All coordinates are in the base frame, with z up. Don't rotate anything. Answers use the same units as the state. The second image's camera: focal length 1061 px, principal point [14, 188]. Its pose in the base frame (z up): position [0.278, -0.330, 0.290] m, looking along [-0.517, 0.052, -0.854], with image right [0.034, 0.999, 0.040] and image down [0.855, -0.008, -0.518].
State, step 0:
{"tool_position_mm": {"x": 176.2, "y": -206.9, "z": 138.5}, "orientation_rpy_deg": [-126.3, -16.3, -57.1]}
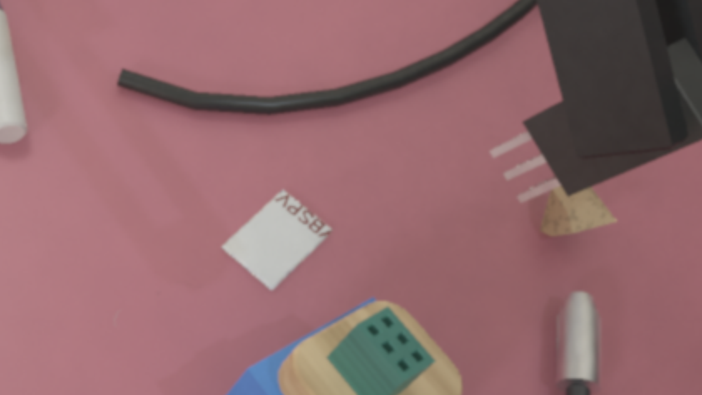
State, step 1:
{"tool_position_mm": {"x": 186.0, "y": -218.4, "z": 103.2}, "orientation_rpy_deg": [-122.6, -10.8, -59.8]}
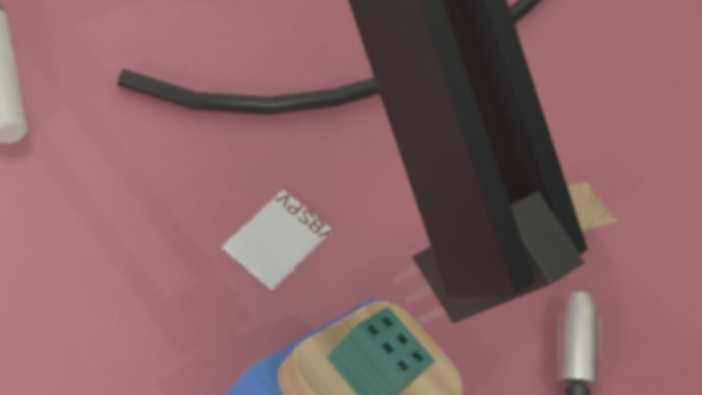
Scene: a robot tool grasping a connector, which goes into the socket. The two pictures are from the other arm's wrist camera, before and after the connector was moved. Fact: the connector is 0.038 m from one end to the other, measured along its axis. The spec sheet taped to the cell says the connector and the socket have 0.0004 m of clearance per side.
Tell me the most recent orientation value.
[-122.6, -10.8, -59.8]

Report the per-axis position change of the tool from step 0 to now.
{"x": 9.8, "y": -11.5, "z": -35.3}

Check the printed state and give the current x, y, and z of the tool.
{"x": 186.0, "y": -218.4, "z": 103.2}
